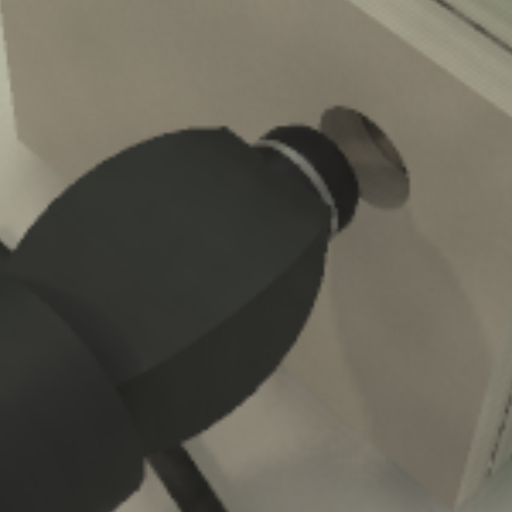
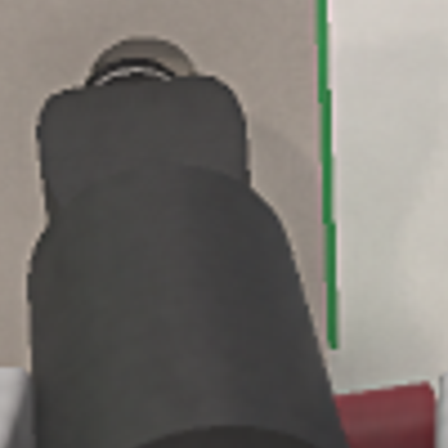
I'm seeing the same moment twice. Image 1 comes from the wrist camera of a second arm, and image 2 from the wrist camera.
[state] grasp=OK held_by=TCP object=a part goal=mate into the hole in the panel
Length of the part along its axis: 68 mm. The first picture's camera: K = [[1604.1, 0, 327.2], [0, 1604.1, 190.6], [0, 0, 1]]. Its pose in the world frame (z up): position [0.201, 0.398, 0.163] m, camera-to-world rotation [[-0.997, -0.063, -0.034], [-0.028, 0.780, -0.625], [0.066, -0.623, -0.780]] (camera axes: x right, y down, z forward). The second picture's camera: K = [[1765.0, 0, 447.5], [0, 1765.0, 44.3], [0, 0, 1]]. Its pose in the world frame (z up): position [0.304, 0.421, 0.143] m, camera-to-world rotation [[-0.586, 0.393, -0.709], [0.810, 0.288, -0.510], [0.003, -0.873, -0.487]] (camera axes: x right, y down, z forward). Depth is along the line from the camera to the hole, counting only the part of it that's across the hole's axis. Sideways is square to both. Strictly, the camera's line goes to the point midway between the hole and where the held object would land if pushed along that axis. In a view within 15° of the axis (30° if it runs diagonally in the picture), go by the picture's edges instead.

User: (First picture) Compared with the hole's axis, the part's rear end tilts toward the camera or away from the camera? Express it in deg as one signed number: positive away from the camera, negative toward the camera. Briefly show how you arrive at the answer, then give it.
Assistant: If it were straight, the part would be seen about 61° from end-on
It's seen about 58° from end-on
Its rear end leans 61 - 58 = 3° toward the camera, so its tip points away from the camera
Answer: -3
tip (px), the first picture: (320,169)
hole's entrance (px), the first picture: (363,158)
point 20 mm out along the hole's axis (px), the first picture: (209,279)
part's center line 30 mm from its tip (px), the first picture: (75,360)
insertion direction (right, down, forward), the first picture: [0.69, -0.54, 0.49]
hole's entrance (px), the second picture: (142,85)
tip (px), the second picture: (131,99)
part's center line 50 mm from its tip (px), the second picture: (182,398)
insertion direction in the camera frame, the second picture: [-0.21, -0.48, 0.85]
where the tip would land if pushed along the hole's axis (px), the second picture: (129,77)
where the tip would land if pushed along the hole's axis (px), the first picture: (354,143)
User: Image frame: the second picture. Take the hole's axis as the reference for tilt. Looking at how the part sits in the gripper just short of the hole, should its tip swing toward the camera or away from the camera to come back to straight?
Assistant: Its tip should swing 2° toward the camera.
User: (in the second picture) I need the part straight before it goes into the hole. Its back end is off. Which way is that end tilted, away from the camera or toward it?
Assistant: Toward the camera.
